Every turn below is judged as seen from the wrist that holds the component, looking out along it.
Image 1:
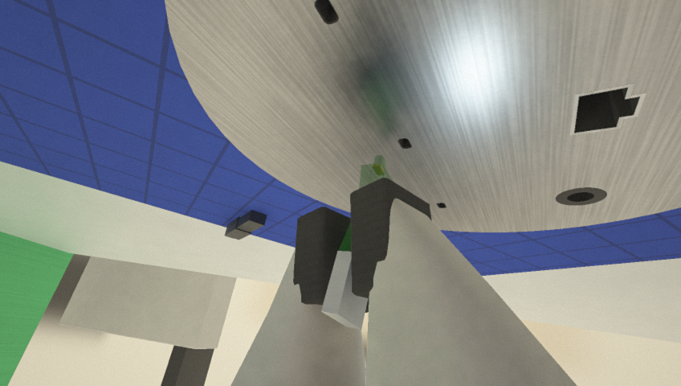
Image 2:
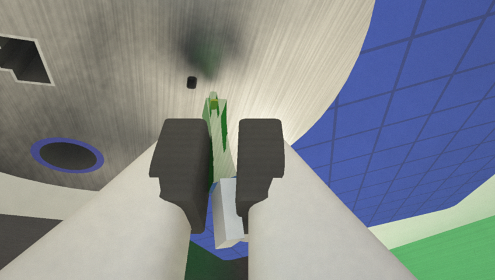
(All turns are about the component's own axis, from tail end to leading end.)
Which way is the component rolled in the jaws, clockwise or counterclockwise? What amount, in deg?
clockwise, 18 degrees
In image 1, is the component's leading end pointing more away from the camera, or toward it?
away
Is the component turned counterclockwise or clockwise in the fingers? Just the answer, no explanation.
clockwise
